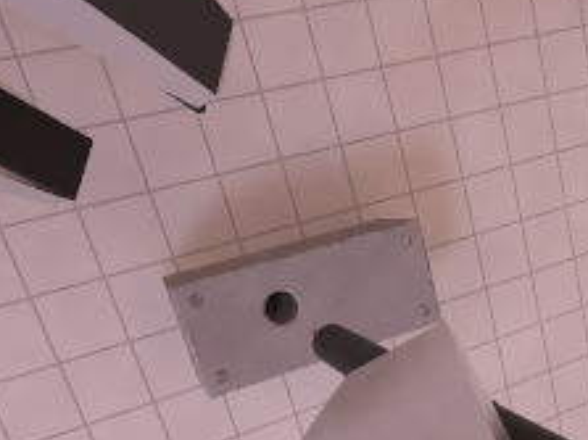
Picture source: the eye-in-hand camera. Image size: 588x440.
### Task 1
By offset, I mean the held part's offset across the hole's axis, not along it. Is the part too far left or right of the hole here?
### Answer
right
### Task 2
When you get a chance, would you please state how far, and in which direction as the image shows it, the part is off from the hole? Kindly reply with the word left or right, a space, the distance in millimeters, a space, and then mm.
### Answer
right 1.4 mm
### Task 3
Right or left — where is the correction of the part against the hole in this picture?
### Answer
Left
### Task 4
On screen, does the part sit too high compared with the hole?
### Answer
No
